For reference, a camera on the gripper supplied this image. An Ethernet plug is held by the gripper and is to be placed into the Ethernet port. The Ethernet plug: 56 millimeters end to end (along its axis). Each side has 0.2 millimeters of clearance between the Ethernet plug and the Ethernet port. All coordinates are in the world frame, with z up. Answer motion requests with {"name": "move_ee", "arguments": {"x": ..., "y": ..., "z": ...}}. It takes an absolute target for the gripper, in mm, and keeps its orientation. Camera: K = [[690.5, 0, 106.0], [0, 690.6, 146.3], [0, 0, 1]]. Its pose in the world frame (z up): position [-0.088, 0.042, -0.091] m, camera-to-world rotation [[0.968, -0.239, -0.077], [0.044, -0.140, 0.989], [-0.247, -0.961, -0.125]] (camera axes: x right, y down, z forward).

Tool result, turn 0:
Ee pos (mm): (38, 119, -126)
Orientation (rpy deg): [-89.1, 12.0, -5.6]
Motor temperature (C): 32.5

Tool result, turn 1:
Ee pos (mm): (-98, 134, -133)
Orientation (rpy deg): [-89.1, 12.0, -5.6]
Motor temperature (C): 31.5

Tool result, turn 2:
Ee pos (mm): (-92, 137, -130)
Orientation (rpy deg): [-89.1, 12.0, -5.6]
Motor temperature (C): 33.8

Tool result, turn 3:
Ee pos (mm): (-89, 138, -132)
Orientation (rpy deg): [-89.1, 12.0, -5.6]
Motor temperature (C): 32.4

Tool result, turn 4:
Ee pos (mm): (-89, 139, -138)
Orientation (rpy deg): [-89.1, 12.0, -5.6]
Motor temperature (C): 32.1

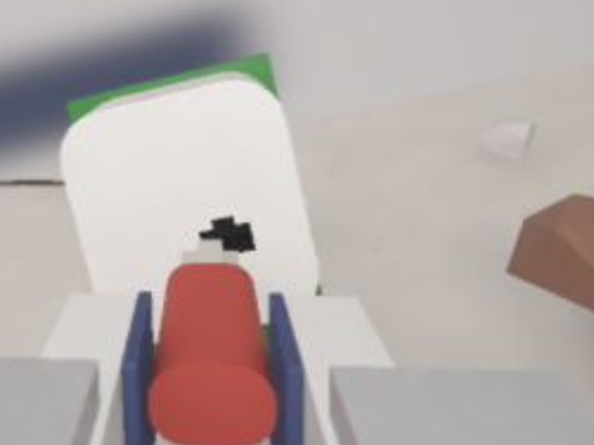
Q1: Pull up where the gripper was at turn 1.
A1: (-98, 134, -133)
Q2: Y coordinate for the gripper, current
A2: 139 mm
